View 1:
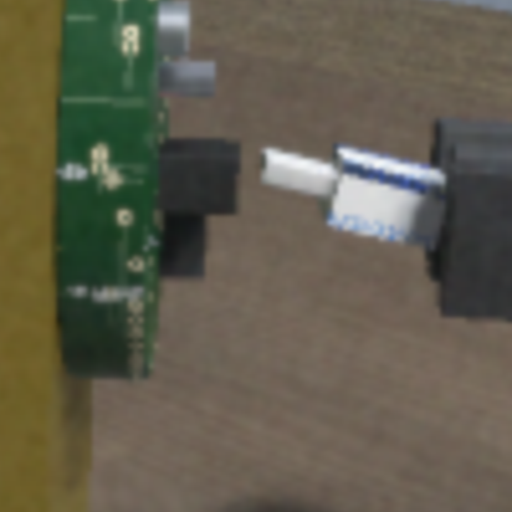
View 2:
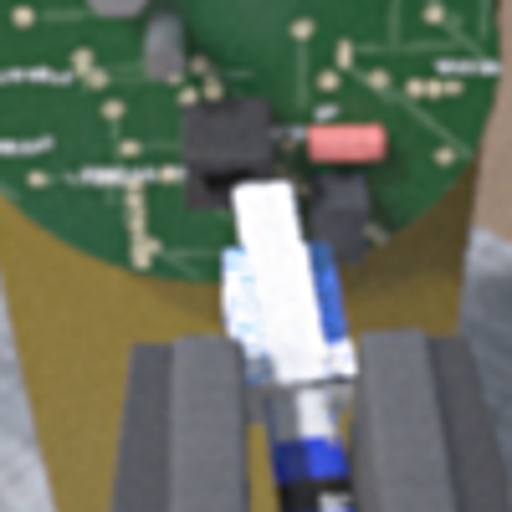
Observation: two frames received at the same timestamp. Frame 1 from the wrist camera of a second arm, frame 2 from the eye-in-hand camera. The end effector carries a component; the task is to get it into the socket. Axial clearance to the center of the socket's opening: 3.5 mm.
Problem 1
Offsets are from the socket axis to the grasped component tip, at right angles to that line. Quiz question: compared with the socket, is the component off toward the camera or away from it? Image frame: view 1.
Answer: Away from it

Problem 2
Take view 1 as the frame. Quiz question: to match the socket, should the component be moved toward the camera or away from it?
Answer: Toward it

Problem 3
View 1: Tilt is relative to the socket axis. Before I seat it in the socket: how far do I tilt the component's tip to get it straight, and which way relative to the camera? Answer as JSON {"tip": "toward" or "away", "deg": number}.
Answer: {"tip": "away", "deg": 9}

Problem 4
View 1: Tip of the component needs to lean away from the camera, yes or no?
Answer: Yes
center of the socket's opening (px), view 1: (239, 177)
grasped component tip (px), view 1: (262, 166)
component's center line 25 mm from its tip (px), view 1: (415, 204)
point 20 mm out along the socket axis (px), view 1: (370, 183)
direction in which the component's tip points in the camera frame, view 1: [-0.97, -0.22, -0.02]
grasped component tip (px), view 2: (262, 196)
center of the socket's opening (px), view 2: (228, 184)
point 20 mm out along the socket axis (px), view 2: (232, 298)
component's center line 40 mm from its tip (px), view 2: (313, 496)
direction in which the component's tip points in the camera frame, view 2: [-0.11, -0.75, 0.65]
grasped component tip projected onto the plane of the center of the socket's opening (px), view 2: (261, 177)
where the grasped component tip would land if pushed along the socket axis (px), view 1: (239, 165)
